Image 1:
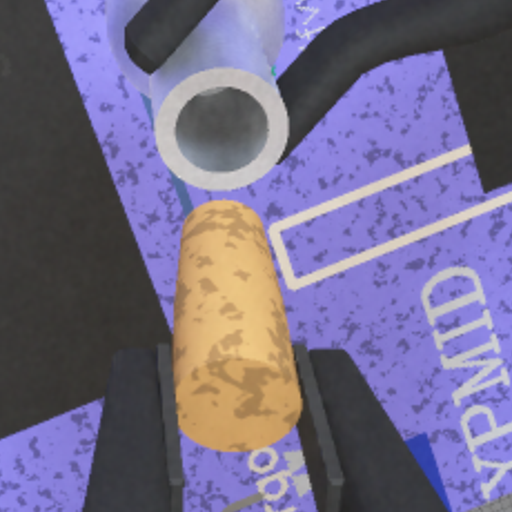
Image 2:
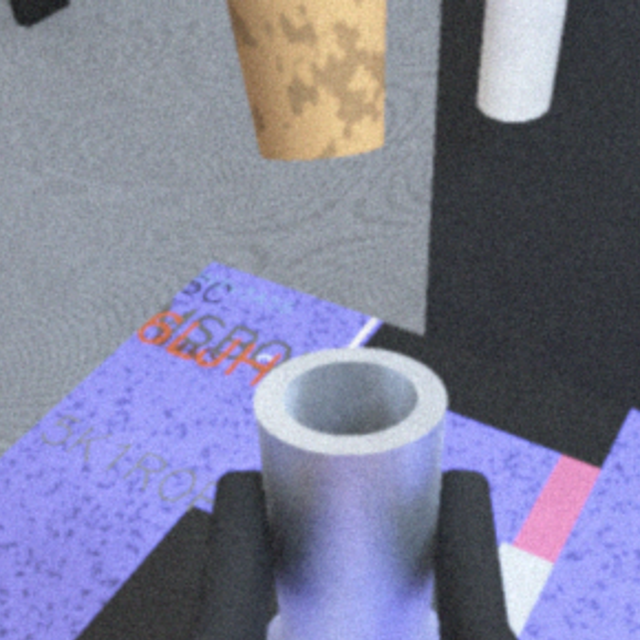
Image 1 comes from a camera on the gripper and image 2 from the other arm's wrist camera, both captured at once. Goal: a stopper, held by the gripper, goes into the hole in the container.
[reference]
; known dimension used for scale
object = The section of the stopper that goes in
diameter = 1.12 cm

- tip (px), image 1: (222, 233)
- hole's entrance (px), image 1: (221, 130)
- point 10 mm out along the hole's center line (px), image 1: (230, 164)
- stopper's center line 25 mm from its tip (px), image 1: (235, 397)
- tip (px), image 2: (322, 149)
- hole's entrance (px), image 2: (350, 396)
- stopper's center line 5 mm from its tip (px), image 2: (313, 68)
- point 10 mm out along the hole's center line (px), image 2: (347, 283)
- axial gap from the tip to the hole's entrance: 18 mm
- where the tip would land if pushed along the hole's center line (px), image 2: (331, 369)
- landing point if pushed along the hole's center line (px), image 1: (208, 163)
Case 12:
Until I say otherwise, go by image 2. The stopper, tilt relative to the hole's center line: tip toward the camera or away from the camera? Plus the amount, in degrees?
toward, 9°
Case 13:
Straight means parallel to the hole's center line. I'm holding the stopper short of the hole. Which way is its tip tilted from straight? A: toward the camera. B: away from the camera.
A
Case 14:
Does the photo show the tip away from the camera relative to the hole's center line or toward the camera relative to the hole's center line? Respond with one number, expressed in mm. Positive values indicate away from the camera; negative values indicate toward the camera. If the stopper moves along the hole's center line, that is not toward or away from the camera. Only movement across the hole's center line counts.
4
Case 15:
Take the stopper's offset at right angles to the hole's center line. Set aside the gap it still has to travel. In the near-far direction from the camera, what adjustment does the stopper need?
Move it nearer the camera.
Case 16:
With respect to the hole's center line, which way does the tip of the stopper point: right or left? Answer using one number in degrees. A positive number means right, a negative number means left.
4
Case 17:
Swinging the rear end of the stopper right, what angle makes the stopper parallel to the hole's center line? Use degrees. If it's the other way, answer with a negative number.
4
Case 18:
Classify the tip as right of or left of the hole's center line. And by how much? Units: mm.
left, 2 mm
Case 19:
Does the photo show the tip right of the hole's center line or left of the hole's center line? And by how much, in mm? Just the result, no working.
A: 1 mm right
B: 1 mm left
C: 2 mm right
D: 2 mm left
D
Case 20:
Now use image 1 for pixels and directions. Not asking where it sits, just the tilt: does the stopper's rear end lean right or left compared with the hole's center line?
left
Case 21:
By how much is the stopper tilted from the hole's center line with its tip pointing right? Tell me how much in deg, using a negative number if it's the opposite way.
4
